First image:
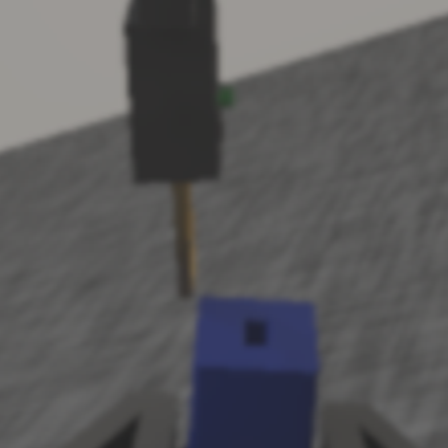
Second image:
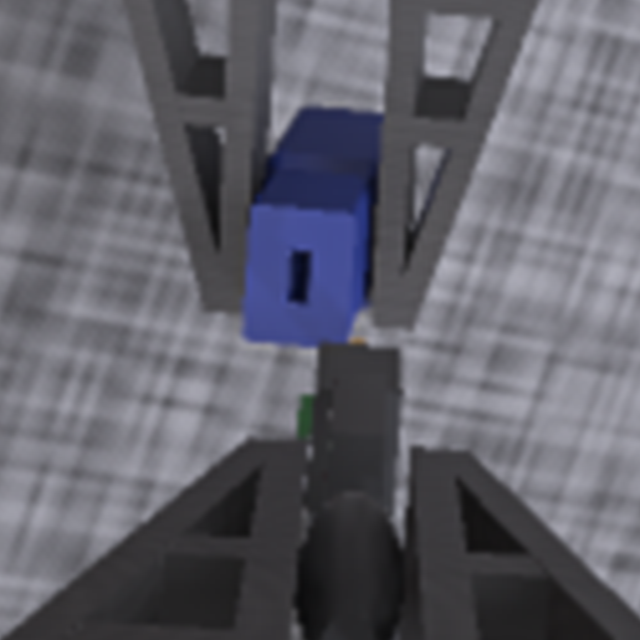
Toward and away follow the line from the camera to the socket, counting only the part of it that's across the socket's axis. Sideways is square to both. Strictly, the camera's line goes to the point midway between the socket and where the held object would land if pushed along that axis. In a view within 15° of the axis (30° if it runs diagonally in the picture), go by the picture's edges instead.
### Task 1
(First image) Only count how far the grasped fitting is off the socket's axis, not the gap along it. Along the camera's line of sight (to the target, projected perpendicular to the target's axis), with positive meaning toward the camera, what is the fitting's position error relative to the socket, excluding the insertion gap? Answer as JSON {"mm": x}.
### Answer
{"mm": -9}
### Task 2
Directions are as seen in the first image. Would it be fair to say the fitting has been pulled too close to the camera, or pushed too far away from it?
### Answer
pushed
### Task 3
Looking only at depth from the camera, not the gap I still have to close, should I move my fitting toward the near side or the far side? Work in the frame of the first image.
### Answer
Toward the near side.
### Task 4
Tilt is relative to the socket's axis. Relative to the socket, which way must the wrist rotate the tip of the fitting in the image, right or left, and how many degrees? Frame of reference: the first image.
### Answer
Left, 6 degrees
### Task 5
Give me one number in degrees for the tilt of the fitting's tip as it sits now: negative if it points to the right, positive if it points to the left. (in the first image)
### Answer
-6°
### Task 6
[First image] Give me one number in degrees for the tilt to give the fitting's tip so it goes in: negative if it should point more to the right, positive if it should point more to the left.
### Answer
+6°
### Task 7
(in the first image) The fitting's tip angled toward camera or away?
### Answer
away
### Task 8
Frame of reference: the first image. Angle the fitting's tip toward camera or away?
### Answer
toward
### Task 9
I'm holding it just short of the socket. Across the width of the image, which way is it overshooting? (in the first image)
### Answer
To the left.
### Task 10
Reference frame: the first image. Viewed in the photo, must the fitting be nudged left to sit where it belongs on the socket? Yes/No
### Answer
No
